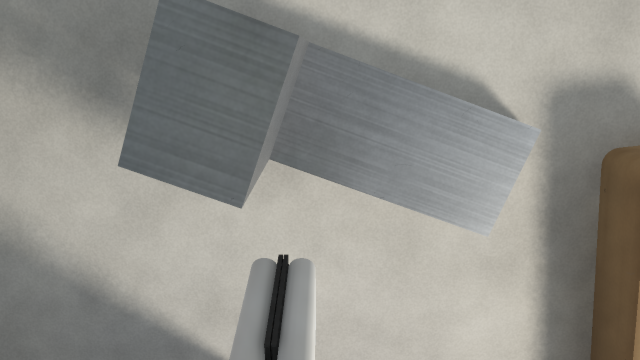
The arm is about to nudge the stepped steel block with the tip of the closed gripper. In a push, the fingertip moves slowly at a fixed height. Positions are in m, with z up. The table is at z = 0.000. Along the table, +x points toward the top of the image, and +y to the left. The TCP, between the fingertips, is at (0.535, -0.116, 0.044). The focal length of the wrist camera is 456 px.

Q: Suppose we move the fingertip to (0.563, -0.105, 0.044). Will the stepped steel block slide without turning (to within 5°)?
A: No.
